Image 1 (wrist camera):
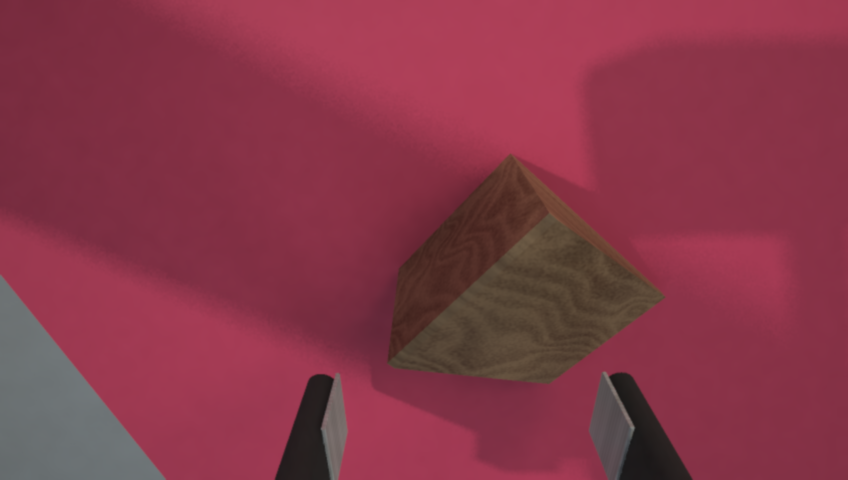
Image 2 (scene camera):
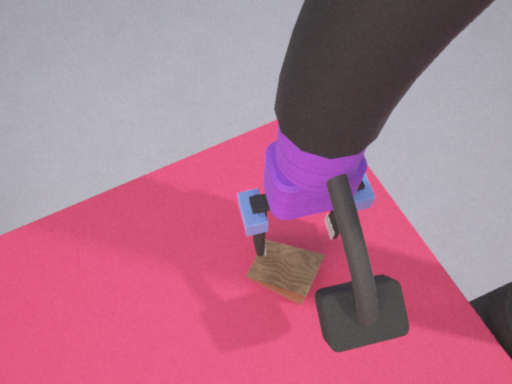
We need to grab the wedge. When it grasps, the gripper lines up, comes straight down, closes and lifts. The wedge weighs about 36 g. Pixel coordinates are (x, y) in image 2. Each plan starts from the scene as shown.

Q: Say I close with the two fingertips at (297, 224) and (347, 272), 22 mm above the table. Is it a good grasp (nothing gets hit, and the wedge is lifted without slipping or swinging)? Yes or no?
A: No

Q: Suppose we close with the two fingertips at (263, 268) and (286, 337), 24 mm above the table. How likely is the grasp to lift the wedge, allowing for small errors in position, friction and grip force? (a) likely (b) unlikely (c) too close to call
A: b
